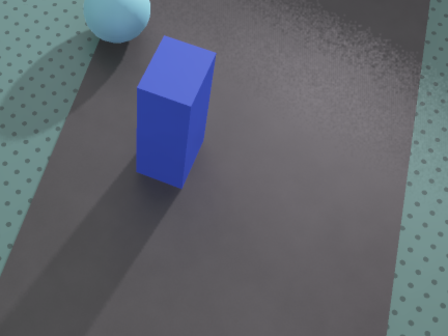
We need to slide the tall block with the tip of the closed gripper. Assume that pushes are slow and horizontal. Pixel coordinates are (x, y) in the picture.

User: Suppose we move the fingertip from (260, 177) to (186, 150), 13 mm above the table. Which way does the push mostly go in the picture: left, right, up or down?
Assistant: left

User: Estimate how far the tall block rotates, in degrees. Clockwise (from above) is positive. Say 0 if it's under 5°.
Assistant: 0
